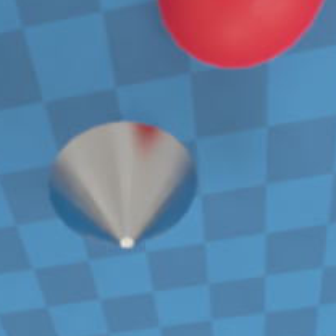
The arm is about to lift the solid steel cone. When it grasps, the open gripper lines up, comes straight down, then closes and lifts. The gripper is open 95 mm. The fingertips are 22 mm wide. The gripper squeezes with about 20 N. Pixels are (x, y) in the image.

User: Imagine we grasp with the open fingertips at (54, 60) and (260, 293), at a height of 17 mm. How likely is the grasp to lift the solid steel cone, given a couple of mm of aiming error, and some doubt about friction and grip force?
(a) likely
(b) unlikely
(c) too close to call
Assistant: b
